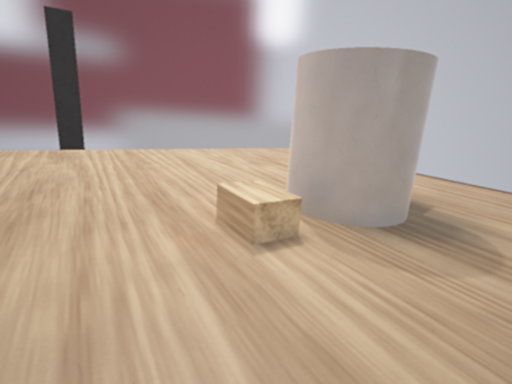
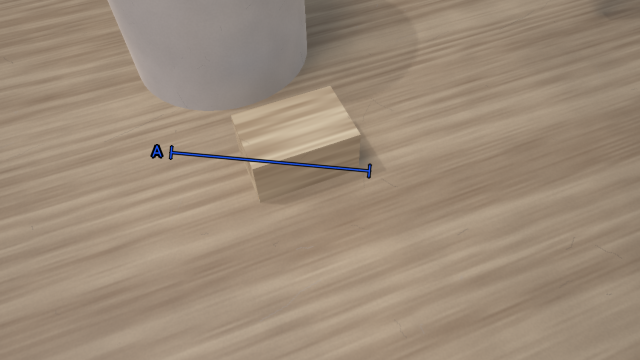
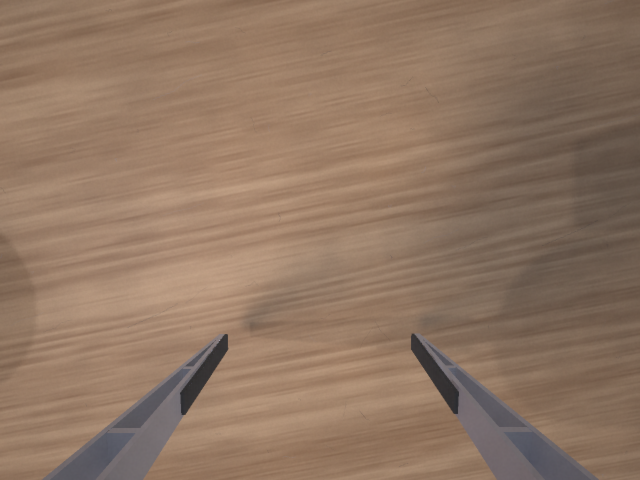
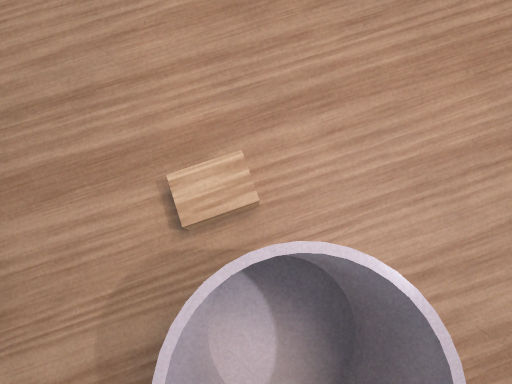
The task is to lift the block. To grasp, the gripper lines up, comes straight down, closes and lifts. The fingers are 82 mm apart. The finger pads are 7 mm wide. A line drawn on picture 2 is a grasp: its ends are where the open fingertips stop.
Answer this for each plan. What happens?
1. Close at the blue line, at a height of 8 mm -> It slips out as the fingers close.
